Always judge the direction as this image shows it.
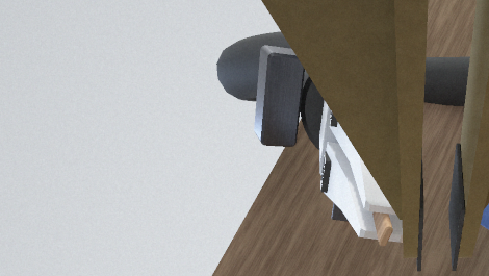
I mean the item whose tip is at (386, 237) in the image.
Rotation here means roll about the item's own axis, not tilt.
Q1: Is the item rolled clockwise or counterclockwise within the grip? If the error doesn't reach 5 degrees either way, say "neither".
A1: Clockwise
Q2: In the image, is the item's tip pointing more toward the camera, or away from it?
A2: Toward
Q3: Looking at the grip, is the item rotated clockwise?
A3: Yes
